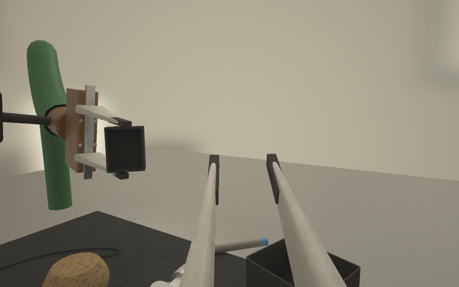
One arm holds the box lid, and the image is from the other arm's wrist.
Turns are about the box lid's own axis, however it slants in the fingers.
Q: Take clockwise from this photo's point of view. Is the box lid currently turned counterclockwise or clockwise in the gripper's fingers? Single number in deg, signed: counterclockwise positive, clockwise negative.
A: 6
